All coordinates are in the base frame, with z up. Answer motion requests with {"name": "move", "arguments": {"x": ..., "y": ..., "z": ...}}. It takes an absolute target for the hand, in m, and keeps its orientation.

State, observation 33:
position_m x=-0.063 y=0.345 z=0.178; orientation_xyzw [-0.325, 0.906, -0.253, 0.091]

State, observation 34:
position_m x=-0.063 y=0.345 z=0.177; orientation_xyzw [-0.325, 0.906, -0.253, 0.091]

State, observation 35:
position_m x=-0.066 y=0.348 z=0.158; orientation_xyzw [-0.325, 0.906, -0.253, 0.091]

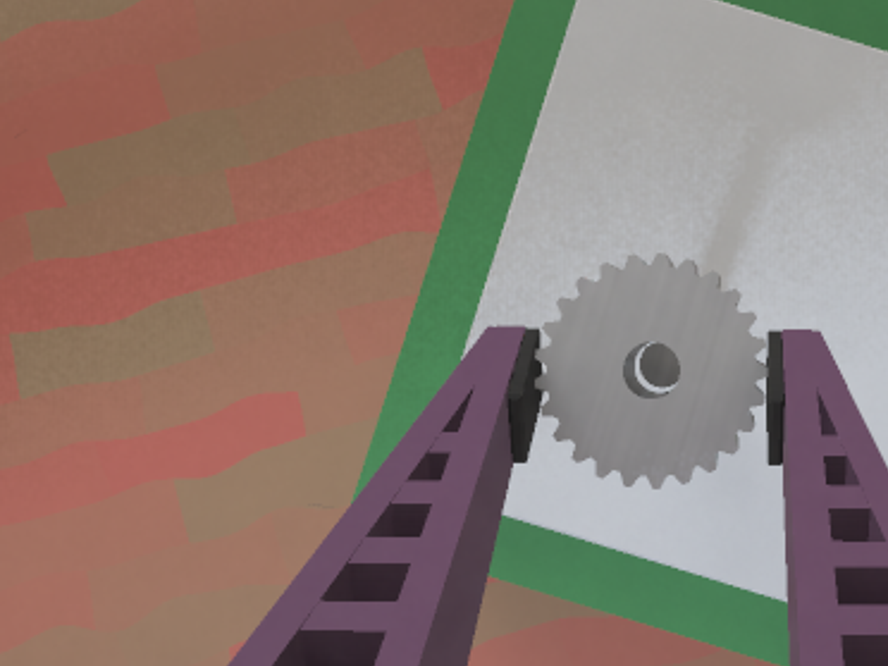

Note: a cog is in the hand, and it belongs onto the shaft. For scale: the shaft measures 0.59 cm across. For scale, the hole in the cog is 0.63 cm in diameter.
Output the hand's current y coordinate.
0.348
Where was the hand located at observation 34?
x=-0.063 y=0.345 z=0.177
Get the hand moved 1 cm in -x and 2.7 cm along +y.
{"name": "move", "arguments": {"x": -0.076, "y": 0.375, "z": 0.158}}
